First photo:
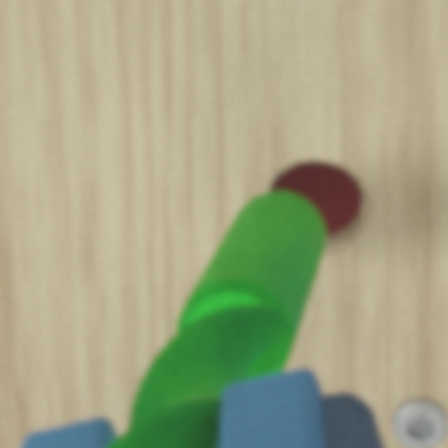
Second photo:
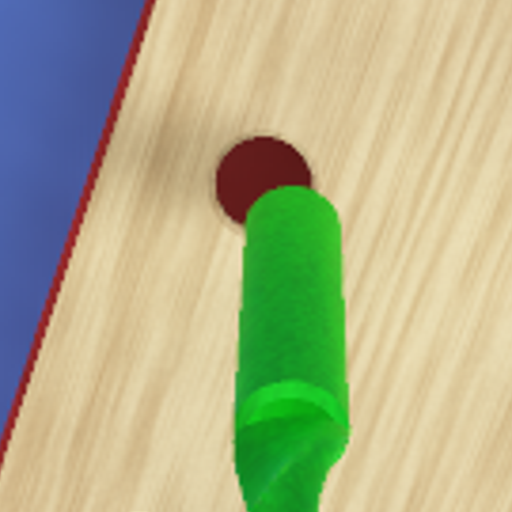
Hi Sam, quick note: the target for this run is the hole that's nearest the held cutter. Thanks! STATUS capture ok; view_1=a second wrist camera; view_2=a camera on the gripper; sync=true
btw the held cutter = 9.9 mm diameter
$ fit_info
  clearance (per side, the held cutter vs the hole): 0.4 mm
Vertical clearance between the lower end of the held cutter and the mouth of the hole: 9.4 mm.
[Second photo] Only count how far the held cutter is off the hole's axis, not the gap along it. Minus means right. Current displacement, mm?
-3.1 mm

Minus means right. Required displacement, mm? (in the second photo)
3.1 mm

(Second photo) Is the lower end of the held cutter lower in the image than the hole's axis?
yes

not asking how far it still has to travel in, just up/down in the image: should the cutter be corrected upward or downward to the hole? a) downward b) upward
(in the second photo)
b

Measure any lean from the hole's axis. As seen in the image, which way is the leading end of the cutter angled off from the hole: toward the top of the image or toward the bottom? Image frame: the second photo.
top

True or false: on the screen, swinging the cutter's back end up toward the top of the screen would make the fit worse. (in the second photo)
False
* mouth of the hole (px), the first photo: (315, 207)
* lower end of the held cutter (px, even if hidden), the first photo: (279, 236)
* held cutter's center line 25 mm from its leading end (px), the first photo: (253, 294)
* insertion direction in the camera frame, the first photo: [0.09, -0.42, 0.90]
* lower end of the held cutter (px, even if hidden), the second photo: (292, 225)
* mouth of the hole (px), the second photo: (263, 186)
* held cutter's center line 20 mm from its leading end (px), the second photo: (292, 319)
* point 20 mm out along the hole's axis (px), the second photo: (262, 215)
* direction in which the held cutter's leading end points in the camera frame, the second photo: [0.04, -0.49, 0.87]
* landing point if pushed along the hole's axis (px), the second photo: (292, 211)
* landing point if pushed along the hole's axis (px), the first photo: (279, 195)

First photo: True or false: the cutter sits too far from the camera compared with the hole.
False

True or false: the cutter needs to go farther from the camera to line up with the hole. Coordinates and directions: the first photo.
True
